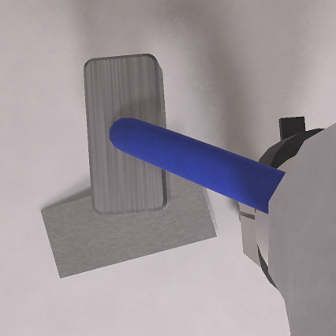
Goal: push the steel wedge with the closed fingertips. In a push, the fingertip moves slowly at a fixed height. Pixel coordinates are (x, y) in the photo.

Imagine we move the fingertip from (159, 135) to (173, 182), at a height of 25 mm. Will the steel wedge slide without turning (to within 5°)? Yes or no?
No
